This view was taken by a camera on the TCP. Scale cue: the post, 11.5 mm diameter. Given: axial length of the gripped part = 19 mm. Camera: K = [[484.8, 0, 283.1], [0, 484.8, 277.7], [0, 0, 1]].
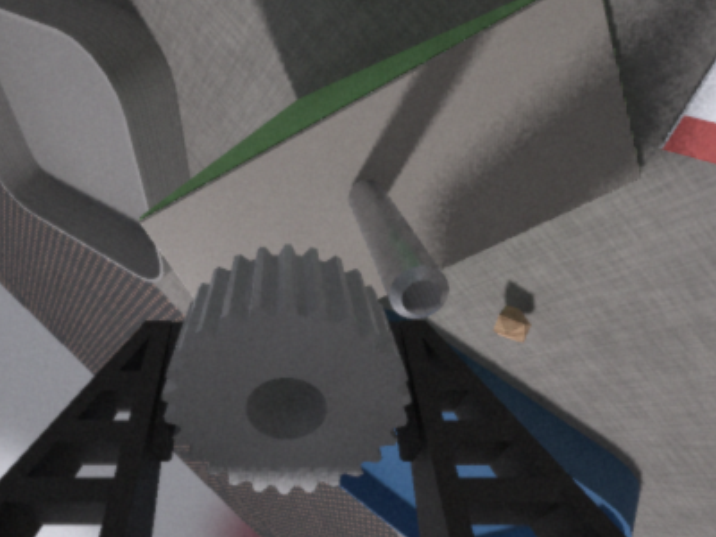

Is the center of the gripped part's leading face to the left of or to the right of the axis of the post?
Left
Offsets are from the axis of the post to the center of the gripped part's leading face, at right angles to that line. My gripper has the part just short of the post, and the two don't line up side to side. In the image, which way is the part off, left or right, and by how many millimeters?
Left, 26.1 mm
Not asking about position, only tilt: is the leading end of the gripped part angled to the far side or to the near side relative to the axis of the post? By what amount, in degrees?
Near side, 1.4°
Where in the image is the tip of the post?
(421, 297)
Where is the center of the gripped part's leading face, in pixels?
(285, 336)
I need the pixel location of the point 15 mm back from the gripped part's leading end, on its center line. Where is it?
(286, 391)
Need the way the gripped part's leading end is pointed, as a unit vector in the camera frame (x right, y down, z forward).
[0.00, -0.46, 0.89]
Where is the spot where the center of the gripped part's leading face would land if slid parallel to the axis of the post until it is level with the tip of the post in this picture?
(285, 319)
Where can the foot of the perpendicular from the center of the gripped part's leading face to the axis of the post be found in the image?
(430, 313)
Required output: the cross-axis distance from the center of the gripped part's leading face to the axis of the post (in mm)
26.2 mm
